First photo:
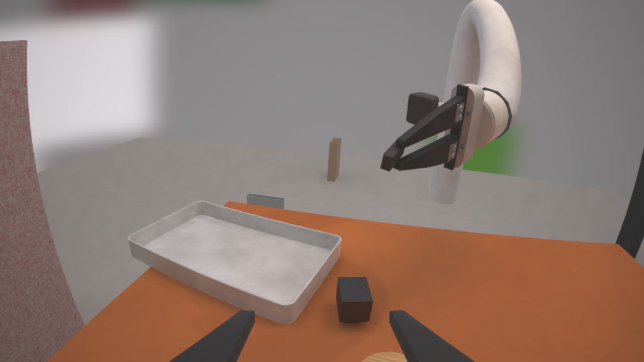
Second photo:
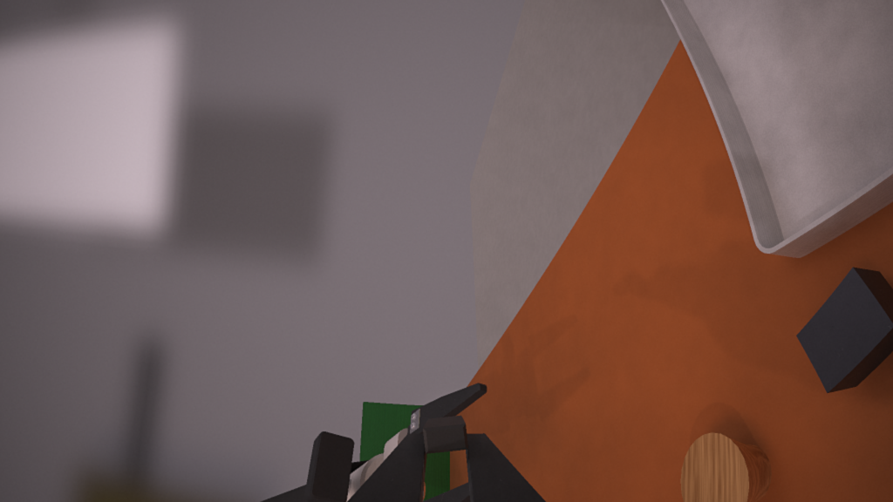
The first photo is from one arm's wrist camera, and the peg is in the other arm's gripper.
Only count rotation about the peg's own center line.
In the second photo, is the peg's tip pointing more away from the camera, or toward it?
away

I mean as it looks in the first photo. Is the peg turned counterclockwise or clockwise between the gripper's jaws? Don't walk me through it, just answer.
clockwise

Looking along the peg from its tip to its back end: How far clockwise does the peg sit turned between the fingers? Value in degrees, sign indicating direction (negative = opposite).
6

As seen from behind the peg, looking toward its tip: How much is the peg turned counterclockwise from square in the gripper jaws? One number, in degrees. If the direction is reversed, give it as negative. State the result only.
6

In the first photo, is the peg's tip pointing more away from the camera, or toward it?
toward

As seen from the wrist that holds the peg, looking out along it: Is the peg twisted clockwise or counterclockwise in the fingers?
counterclockwise
